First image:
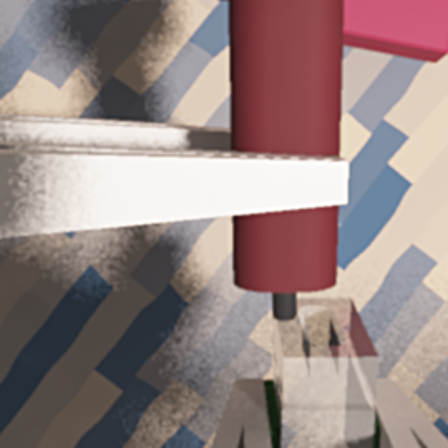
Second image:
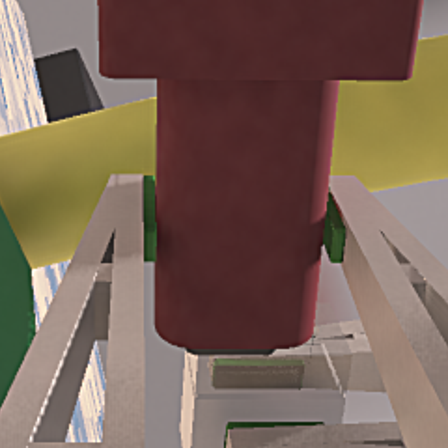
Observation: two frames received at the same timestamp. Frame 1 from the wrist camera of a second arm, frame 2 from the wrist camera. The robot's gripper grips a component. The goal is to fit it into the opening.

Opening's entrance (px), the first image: x=320, y=324
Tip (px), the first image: x=283, y=306
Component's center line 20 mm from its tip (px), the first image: x=284, y=169
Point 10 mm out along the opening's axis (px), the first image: x=323, y=255
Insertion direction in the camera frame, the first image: [0.00, 0.95, 0.32]
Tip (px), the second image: x=230, y=347
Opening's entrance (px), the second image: x=267, y=328
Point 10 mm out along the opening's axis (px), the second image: x=273, y=268
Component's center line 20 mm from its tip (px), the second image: x=237, y=221
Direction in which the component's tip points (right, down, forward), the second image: [-0.01, 0.93, 0.37]
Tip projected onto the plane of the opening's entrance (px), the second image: x=229, y=349
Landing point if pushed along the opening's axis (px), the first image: x=283, y=308
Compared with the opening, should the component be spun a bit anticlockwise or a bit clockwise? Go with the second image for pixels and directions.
anticlockwise
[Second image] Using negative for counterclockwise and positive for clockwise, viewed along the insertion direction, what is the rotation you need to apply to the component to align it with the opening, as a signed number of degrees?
-2.6°
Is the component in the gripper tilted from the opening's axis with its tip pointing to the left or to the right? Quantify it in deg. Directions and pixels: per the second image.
1.5° right
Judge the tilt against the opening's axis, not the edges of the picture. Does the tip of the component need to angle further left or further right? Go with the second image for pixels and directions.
Further left
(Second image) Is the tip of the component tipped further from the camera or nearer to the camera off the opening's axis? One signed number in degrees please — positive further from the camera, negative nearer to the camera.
1.3
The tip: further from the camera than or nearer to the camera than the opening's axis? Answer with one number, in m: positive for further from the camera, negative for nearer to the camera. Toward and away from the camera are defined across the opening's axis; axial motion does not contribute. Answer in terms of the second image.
-0.0060
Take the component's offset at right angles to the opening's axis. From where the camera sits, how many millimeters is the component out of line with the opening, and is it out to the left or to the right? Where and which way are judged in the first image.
5.4 mm, to the left
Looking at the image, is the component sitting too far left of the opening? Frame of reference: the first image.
Yes
